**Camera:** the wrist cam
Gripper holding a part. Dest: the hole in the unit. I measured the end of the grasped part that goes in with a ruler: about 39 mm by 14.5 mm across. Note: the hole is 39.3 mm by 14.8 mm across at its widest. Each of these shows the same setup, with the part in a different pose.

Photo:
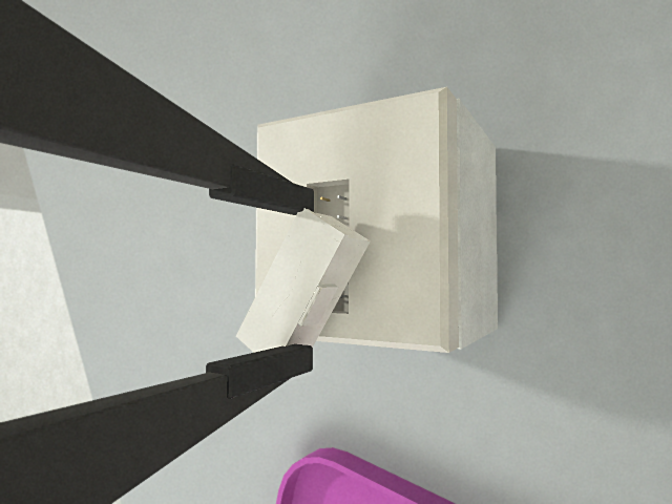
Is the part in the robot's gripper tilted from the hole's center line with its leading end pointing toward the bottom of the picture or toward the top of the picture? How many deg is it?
0.0°
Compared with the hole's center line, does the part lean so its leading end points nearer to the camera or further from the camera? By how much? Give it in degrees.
0.0°
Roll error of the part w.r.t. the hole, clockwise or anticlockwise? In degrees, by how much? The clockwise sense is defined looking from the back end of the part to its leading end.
Clockwise, 31.4°
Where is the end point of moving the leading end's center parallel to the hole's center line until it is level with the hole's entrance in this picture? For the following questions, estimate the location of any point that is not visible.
[326, 287]

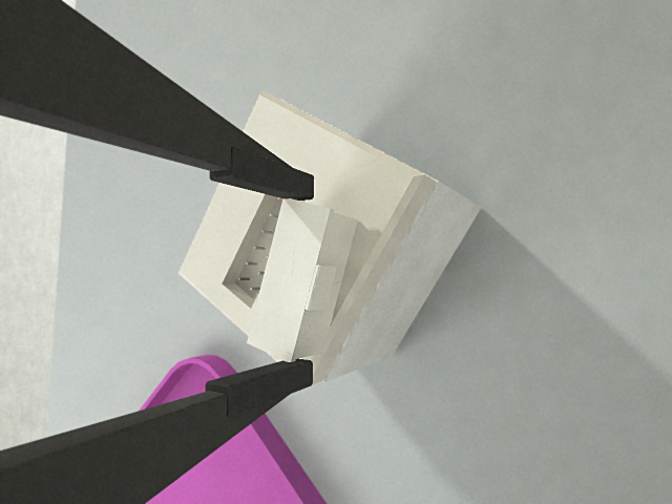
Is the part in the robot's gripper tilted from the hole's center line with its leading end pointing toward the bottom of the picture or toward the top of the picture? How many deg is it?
Down, 1.3°
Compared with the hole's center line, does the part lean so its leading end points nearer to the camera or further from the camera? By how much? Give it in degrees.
Nearer, 0.2°
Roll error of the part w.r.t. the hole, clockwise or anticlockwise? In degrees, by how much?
Anticlockwise, 15.9°
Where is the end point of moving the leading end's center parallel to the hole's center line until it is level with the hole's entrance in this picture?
[321, 279]

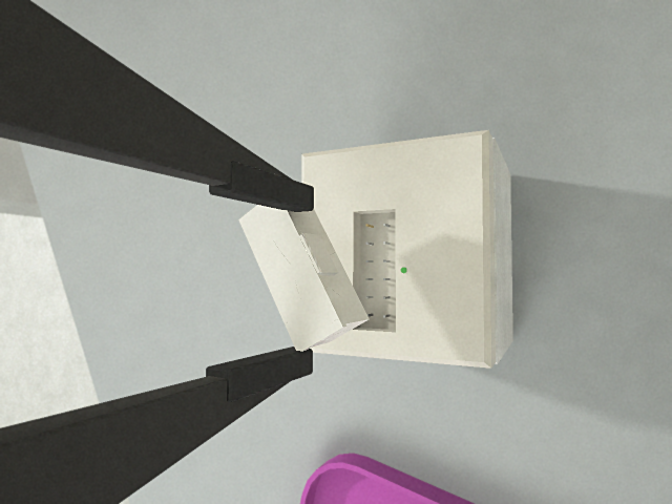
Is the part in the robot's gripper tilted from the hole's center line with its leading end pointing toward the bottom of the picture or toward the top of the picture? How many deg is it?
Up, 0.4°
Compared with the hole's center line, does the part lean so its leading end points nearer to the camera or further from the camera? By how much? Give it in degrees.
Nearer, 3.5°
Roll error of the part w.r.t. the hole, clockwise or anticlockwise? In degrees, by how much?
Anticlockwise, 29.8°
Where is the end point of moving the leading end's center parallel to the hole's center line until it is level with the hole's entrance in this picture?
[350, 271]
